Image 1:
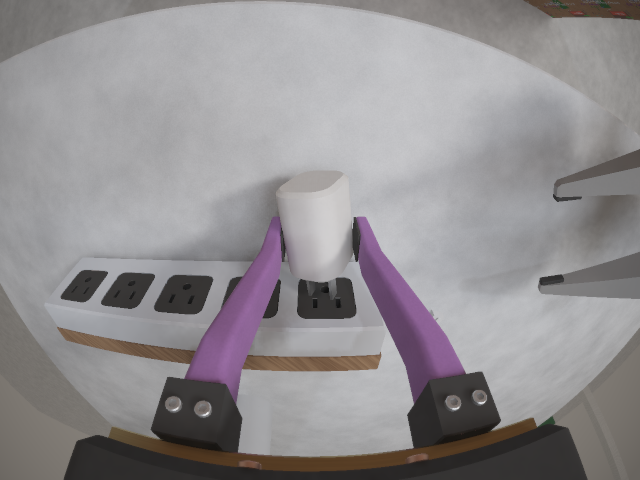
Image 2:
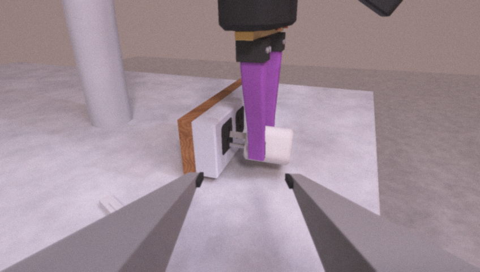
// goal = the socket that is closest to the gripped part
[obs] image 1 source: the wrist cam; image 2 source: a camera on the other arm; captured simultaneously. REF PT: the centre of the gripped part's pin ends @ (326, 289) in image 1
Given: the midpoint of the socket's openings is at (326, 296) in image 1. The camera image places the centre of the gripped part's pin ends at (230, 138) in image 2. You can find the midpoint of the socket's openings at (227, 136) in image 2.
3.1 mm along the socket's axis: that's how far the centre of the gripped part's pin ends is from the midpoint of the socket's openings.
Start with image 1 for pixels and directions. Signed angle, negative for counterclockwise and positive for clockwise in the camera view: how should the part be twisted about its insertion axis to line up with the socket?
-25°
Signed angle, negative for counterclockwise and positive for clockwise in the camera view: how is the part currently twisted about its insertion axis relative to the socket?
25°
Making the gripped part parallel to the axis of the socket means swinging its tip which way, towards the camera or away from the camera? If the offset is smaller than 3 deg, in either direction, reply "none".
Away
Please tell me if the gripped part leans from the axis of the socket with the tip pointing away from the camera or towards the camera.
Towards
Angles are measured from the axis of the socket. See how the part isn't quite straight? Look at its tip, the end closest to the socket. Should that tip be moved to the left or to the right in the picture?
Left
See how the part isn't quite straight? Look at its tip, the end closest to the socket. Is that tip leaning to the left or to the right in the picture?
Right
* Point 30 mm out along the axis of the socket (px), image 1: (328, 252)
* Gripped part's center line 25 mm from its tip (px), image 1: (321, 251)
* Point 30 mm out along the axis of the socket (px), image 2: (255, 139)
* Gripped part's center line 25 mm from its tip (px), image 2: (253, 142)
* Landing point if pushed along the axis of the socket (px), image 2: (227, 138)
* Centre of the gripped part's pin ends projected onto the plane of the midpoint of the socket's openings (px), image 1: (326, 293)
